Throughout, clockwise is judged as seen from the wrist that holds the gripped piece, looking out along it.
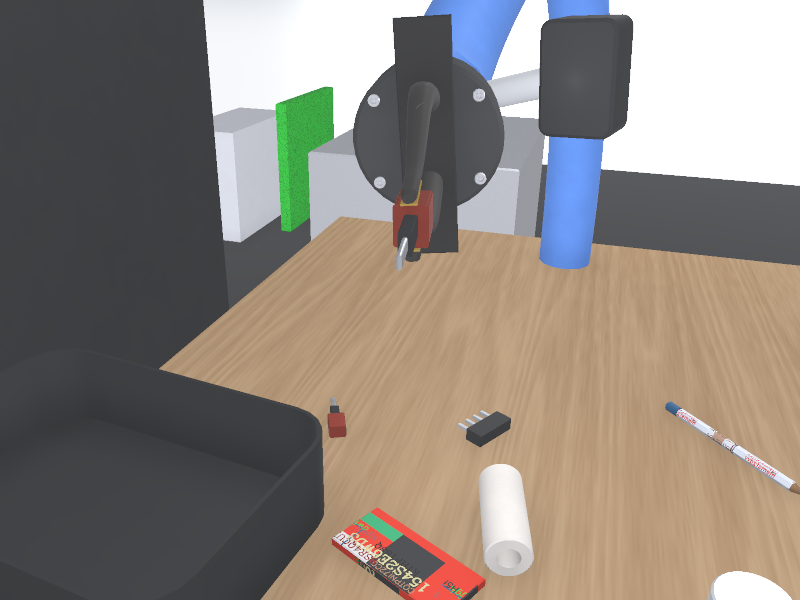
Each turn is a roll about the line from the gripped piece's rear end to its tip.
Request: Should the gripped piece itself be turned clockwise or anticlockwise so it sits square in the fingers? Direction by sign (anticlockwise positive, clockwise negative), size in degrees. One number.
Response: -3
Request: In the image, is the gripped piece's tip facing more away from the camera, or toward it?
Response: Toward
